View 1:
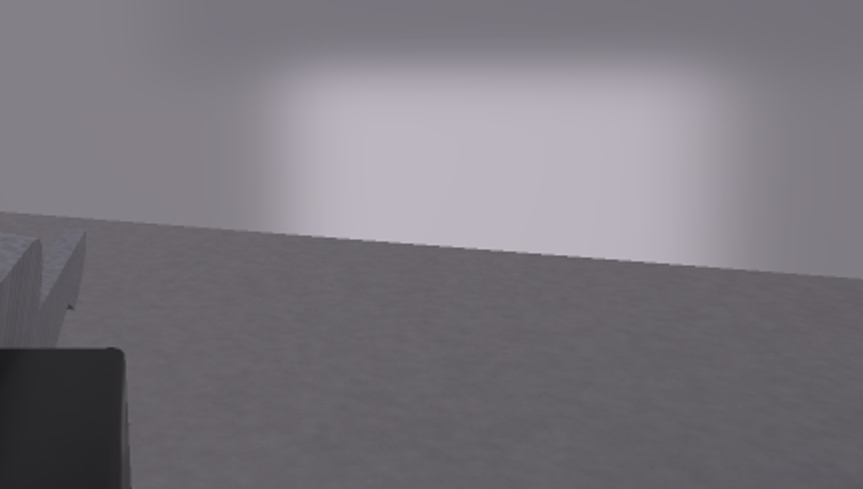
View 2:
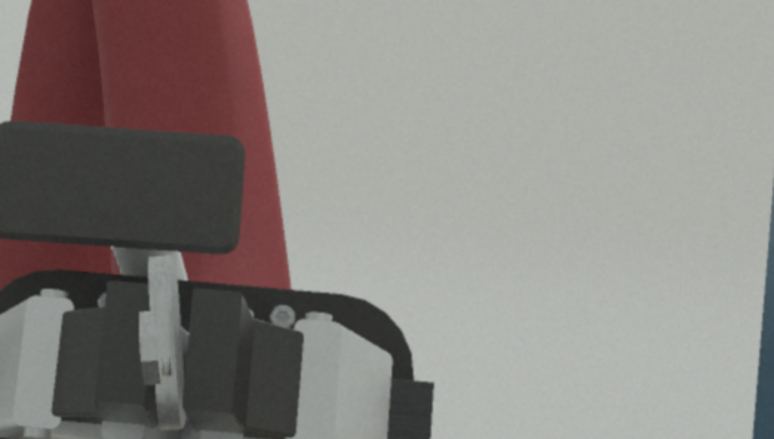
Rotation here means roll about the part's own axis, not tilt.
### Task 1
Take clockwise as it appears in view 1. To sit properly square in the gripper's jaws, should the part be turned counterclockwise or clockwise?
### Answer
Counterclockwise
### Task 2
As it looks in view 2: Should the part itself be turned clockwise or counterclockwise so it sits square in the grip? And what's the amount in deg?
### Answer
9° clockwise
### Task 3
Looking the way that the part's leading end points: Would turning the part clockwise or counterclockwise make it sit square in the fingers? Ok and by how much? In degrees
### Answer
9° counterclockwise
